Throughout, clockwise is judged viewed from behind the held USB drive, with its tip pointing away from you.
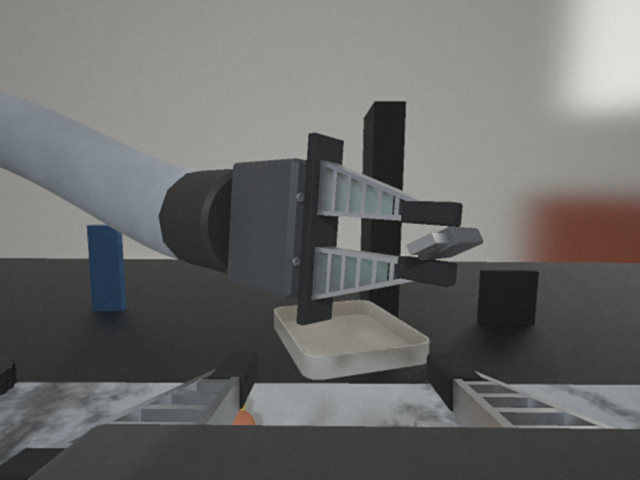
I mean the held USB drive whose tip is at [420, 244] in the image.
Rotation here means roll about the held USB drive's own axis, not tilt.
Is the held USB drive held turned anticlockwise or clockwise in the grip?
Clockwise
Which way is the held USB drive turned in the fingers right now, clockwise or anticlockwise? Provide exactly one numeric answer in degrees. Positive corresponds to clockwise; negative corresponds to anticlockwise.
+29.7
